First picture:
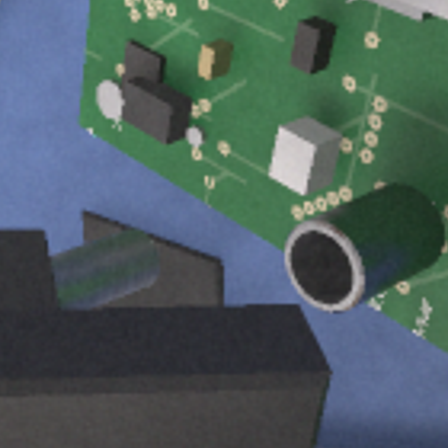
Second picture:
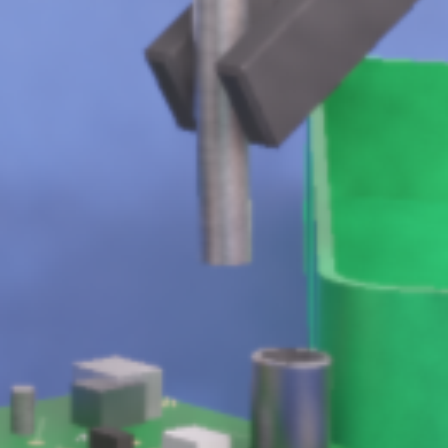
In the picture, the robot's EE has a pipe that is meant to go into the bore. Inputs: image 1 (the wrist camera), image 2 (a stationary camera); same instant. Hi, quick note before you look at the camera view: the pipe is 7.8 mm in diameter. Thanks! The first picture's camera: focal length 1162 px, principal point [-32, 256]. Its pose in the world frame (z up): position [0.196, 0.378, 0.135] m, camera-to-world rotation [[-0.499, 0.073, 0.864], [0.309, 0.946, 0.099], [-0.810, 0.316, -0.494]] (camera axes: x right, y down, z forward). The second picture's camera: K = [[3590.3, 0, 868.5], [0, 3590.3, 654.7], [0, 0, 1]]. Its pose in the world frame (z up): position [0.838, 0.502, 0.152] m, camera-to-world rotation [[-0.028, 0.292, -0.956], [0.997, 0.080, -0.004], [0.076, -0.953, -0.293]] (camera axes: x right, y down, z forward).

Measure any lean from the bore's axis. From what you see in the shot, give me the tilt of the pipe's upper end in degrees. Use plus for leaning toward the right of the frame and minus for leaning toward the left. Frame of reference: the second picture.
-2°
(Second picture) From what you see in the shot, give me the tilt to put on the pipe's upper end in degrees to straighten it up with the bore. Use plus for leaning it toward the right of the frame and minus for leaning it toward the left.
2°
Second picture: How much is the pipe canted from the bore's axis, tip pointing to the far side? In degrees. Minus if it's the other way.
-3
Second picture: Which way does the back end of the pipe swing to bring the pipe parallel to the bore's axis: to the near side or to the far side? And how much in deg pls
near side, 3°
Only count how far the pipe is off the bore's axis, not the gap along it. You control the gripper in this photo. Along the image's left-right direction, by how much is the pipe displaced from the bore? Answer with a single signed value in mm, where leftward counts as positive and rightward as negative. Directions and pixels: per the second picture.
+10.3 mm
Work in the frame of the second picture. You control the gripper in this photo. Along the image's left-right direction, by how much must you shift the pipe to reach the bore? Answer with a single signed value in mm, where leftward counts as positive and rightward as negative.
-10.3 mm
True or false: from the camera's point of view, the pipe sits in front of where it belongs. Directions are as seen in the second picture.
True
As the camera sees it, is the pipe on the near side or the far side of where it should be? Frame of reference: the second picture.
the near side
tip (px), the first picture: [138, 257]
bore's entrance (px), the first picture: [320, 268]
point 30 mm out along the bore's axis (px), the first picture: [146, 353]
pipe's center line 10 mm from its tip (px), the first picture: [79, 278]
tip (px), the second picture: [225, 261]
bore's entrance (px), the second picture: [292, 355]
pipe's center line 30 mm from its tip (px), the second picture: [221, 57]
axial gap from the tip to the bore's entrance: 16.6 mm
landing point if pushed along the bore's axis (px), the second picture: [222, 370]
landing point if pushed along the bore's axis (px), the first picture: [228, 218]
